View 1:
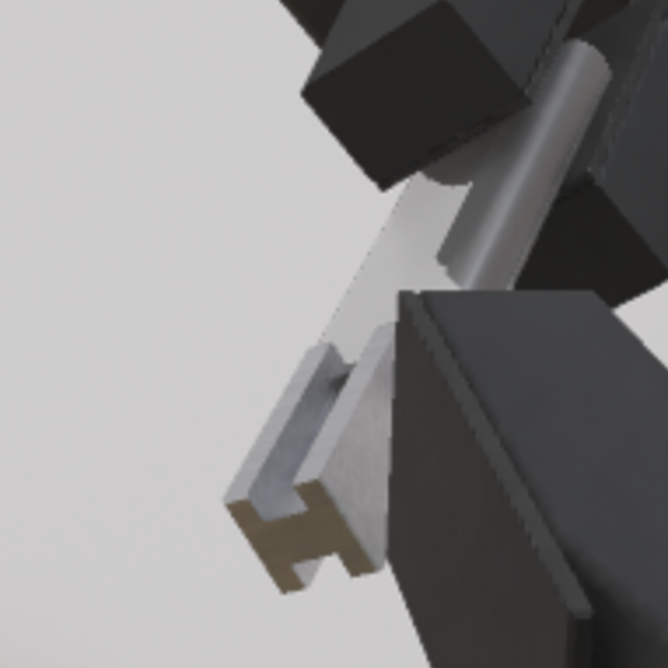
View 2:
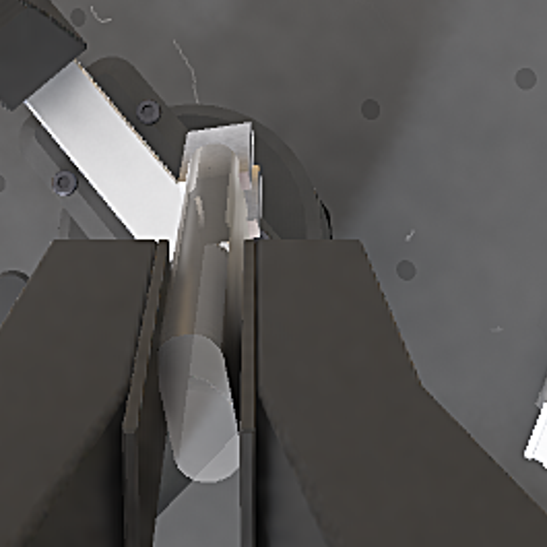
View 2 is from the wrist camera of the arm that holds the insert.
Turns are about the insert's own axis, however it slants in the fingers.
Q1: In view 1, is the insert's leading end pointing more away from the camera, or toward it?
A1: toward

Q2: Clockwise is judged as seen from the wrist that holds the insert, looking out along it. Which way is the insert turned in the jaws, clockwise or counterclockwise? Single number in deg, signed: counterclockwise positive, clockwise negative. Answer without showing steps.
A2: 10
